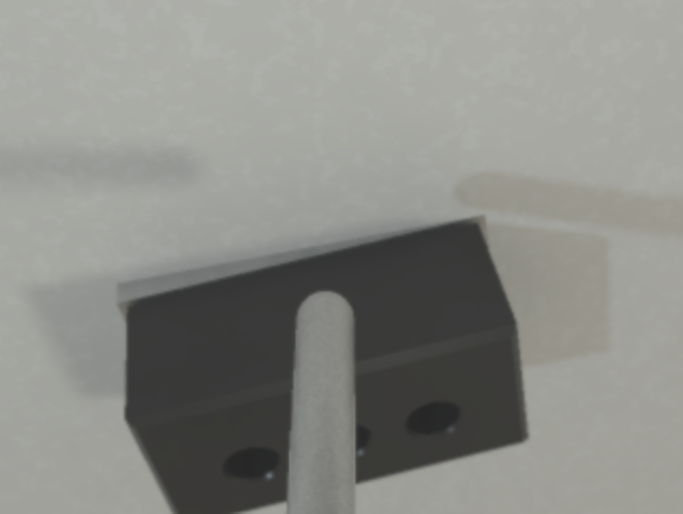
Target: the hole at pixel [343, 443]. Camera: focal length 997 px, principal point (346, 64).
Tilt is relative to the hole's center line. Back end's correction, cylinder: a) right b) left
a
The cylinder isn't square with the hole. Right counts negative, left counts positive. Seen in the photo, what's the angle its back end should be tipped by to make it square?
-9°
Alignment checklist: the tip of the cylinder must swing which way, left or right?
left
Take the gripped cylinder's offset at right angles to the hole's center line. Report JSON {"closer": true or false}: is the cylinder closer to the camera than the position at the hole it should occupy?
{"closer": true}
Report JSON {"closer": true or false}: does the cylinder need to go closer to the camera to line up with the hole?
{"closer": false}
